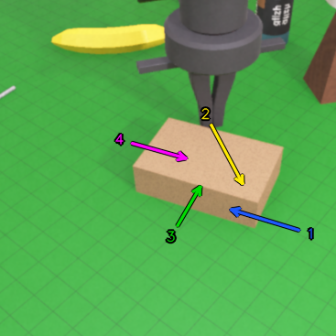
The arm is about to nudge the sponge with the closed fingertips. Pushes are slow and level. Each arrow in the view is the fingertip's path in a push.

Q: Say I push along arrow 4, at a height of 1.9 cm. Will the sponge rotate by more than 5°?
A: No.
